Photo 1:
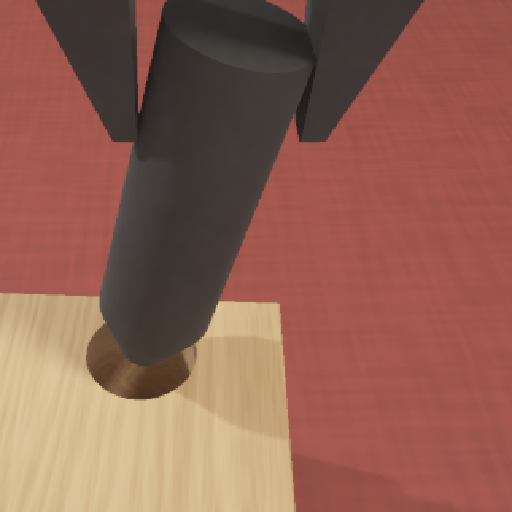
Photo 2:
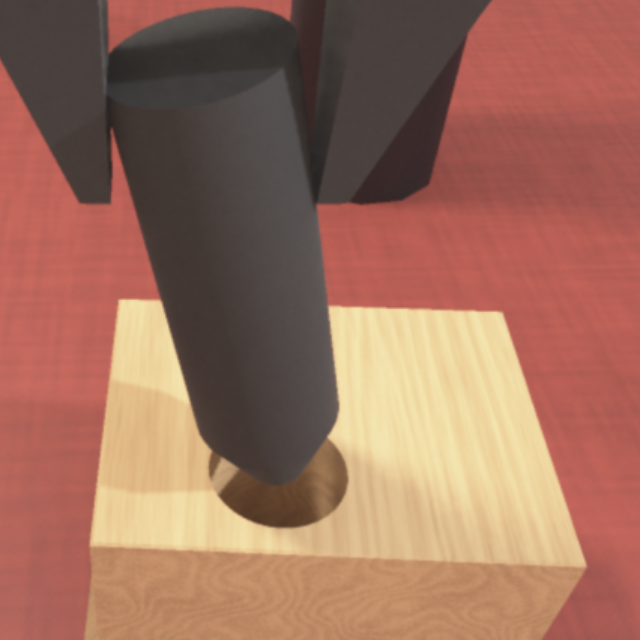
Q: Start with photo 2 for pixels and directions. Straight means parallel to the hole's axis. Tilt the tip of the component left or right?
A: Left
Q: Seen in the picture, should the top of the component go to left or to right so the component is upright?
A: right
